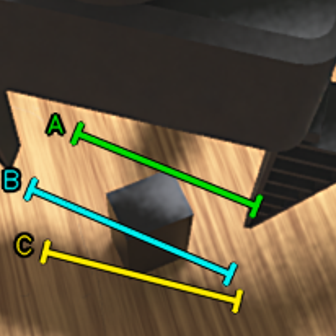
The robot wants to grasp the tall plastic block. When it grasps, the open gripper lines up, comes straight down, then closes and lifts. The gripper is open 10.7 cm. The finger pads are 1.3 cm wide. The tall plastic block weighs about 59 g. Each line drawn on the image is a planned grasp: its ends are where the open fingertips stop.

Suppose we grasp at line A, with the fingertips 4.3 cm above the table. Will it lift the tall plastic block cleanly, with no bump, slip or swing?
No
